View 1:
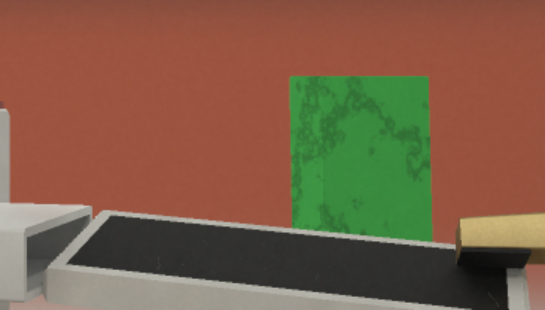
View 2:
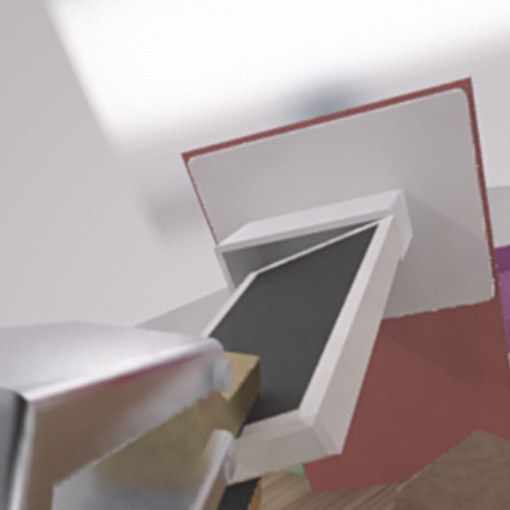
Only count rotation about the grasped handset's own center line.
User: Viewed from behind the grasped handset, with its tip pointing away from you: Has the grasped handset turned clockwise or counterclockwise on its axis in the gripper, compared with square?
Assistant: counterclockwise

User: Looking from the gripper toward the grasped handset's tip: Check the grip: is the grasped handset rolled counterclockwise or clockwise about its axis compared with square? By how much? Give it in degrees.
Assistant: 30° counterclockwise
